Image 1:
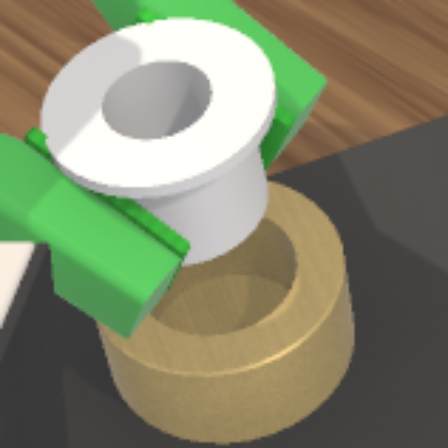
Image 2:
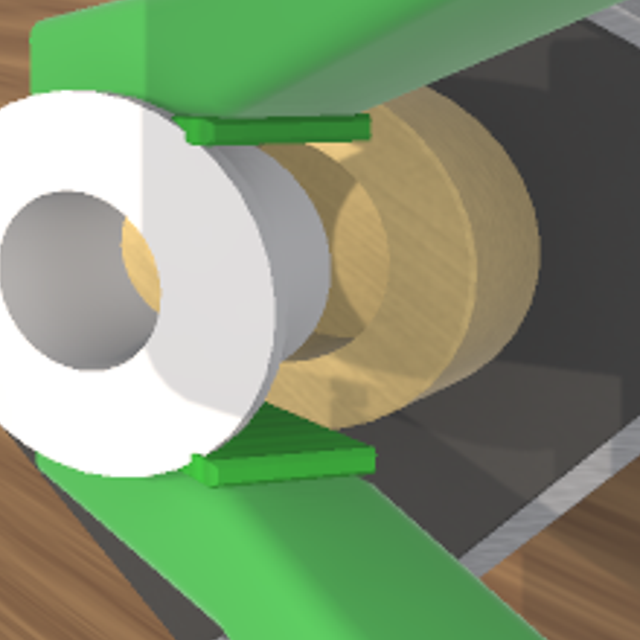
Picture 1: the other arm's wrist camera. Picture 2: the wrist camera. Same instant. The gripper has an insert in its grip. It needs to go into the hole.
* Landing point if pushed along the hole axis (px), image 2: x=275, y=235
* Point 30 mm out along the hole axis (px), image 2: x=87, y=284
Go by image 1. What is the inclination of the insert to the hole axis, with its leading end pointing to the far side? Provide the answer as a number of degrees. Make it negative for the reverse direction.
-2
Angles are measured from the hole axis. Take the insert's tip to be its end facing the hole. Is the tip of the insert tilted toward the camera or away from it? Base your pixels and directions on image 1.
toward
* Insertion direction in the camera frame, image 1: [0.13, 0.68, 0.72]
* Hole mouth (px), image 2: x=261, y=246
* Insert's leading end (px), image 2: x=195, y=252
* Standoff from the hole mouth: 15 mm
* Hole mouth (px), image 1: x=215, y=270
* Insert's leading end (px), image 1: x=185, y=202
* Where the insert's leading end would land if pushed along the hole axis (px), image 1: x=202, y=272
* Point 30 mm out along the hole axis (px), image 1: x=183, y=126
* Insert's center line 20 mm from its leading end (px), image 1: x=156, y=99
